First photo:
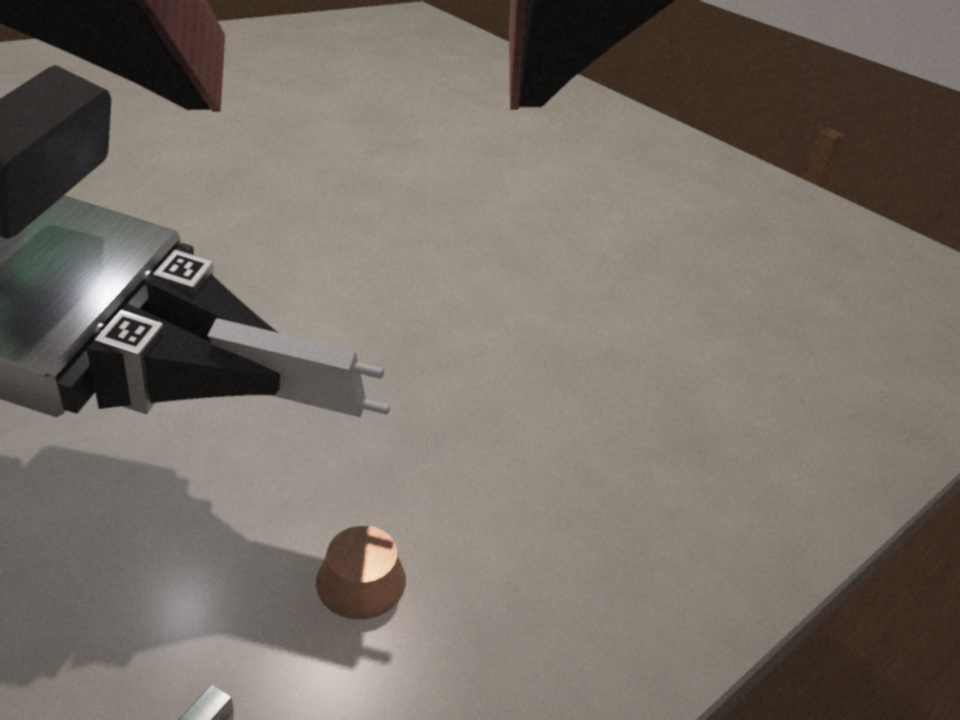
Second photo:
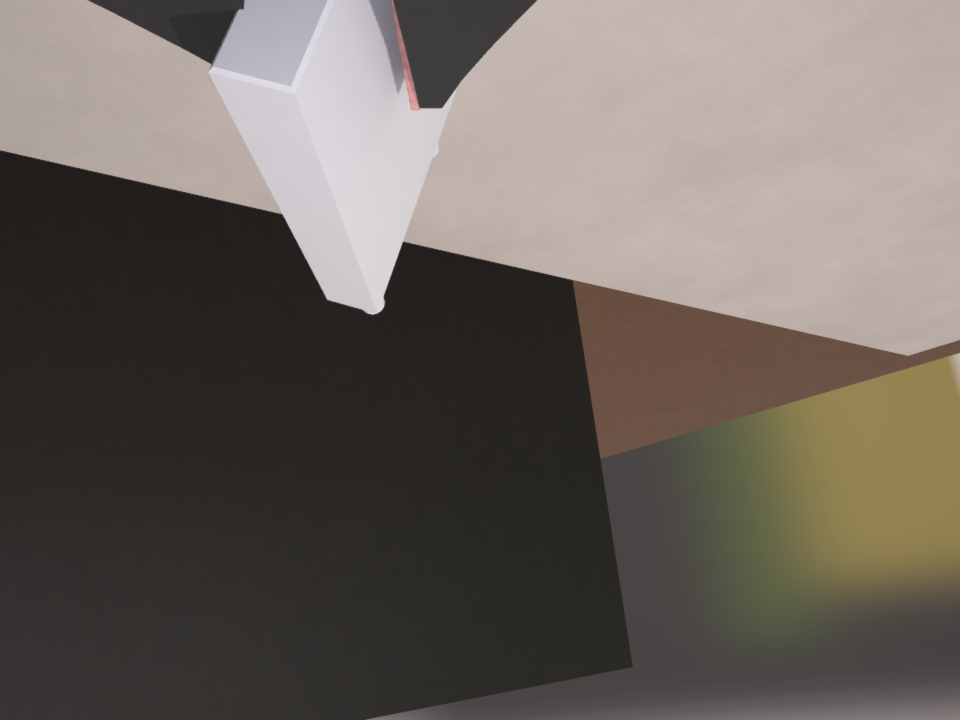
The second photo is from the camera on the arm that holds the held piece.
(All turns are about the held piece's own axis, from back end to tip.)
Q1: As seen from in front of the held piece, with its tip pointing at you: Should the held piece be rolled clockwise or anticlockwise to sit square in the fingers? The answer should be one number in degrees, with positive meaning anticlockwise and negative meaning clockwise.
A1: -17
